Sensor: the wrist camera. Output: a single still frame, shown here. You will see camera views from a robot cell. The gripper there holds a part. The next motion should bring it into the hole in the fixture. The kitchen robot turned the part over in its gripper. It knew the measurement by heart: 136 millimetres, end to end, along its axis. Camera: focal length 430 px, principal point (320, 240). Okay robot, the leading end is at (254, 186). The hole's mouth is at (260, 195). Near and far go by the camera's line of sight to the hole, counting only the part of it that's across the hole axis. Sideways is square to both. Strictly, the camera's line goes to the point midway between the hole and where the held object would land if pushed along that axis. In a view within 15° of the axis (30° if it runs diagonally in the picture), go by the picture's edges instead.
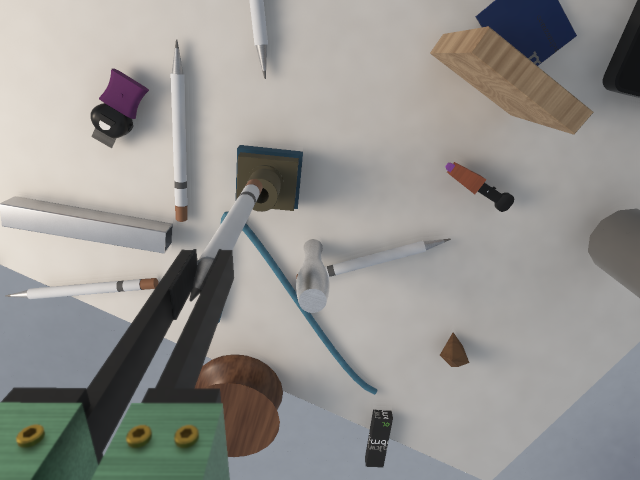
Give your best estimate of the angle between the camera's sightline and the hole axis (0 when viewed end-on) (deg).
18.7
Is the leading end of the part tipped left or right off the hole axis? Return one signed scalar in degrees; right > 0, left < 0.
1.5
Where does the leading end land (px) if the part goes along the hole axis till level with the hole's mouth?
(260, 174)
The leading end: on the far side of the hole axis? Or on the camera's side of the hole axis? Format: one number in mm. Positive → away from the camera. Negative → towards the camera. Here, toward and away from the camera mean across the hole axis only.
-13.5
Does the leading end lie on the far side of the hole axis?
No
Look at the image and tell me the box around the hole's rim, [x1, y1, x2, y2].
[252, 187, 268, 203]
